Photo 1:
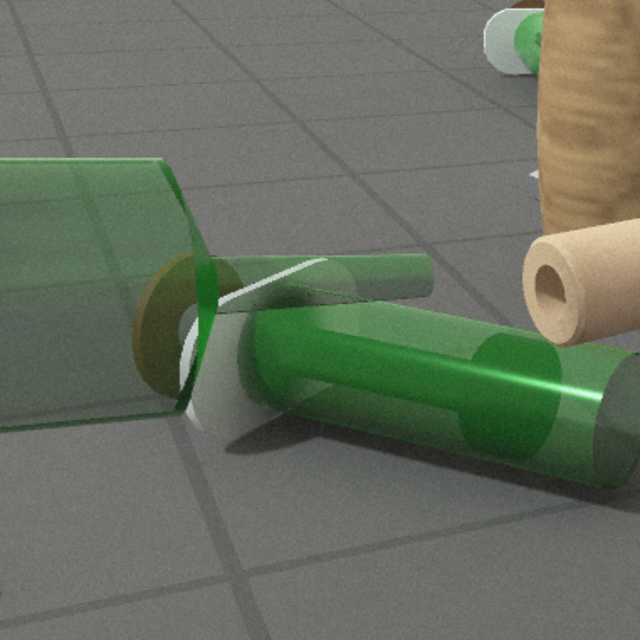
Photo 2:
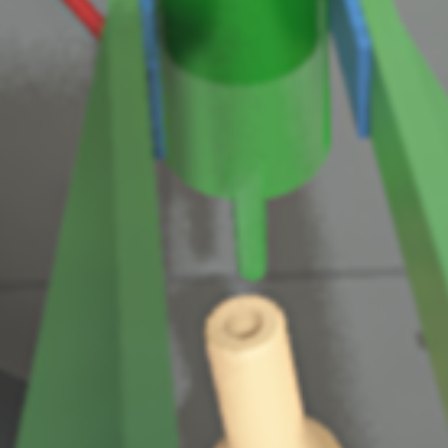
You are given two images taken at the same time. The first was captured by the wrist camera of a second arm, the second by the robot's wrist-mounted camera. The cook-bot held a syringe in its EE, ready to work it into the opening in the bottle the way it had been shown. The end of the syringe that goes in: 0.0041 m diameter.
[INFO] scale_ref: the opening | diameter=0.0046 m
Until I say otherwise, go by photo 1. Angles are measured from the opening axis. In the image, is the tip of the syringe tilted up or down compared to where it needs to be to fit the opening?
down
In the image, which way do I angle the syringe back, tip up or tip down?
Tip up
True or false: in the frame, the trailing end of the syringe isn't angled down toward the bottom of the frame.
True
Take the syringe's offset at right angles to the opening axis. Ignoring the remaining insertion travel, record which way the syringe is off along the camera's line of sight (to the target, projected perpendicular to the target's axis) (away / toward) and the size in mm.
Away, 1.1 mm
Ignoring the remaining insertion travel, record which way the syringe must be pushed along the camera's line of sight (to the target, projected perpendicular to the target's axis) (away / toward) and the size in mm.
Toward, 1.1 mm
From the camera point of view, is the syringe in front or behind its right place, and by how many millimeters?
Behind, 1.1 mm
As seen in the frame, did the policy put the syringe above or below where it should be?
Above
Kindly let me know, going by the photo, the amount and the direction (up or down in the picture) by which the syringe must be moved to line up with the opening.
Down, 3.3 mm
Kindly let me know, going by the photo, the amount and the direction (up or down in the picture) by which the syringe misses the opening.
Up, 3.3 mm
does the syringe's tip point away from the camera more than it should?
no
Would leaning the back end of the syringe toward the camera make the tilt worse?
No
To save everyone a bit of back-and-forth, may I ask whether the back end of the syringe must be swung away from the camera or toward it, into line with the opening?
Toward
